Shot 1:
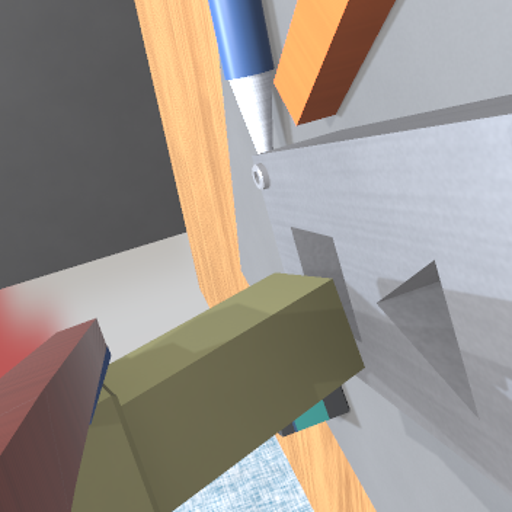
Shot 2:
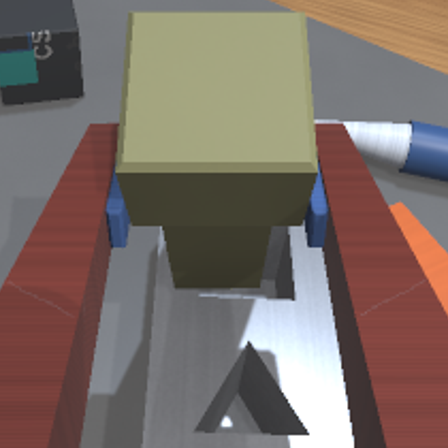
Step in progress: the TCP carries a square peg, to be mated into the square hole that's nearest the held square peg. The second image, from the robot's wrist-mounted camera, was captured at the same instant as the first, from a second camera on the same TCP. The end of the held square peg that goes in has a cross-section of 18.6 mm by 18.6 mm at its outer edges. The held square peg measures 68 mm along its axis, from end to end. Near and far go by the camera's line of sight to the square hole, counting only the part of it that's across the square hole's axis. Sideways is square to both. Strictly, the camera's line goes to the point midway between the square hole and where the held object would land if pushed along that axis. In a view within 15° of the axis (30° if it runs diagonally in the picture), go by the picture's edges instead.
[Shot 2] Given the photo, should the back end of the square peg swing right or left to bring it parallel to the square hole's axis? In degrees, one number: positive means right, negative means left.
2

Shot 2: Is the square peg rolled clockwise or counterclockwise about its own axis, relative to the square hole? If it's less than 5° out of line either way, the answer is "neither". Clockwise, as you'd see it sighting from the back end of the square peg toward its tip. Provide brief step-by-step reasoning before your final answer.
Across its tip, its midline runs from [175, 247] to [258, 247]
Matched to the square hole, that would run from [175, 247] to [258, 248]
So it's rolled about 1° counterclockwise
Final answer: neither

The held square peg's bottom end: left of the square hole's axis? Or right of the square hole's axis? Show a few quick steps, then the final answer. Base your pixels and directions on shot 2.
Tip at [217, 247], square hole at [246, 258]
Gap along the axis ≈ 3.7 mm
Pushed straight in, it lands at [215, 257]
Its miss has a component of 30.3 px left
Scale that way ≈ 4.35 px/mm
Offset = 30.3 / 4.35 = 7.0 mm
Final answer: left

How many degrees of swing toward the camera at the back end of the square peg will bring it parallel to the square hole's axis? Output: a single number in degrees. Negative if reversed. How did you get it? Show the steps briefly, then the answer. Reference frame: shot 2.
Tip at [217, 247]
50 mm back along its center line: [216, 145]
If it were straight, that would be at [239, 74]
The difference has a component of 61.5 px toward the camera
At about 3.96 px/mm, that's 61.5 / 3.96 = 15.5 mm
Its back end leans asin(15.5 / 50) = 18° that way, so its tip points away from the camera
Final answer: -18

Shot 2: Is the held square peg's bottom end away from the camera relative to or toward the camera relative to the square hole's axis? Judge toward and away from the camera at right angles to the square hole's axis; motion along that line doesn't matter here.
toward

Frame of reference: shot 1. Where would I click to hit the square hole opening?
[322, 278]

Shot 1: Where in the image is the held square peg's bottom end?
[316, 316]

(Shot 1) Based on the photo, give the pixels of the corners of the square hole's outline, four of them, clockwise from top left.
[290, 226], [332, 237], [362, 343], [314, 313]

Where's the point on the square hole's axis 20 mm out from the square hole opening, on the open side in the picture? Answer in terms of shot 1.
[235, 308]

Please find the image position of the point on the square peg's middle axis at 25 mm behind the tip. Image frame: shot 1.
[222, 375]

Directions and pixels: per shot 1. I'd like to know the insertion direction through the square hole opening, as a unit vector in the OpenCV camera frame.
[0.95, -0.27, 0.14]

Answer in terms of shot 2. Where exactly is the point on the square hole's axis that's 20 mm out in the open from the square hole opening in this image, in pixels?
[256, 201]

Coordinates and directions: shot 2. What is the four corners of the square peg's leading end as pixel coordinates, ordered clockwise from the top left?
[176, 209], [257, 209], [259, 288], [174, 288]

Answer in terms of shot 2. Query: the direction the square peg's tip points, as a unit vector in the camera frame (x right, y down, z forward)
[-0.01, 0.48, 0.87]

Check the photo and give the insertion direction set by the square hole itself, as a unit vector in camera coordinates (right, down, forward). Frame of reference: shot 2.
[-0.08, 0.73, 0.68]

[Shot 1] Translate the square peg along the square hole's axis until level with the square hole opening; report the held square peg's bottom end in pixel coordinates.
[332, 310]

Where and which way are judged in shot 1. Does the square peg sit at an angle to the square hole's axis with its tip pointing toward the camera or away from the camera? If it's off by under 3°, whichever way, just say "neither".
away
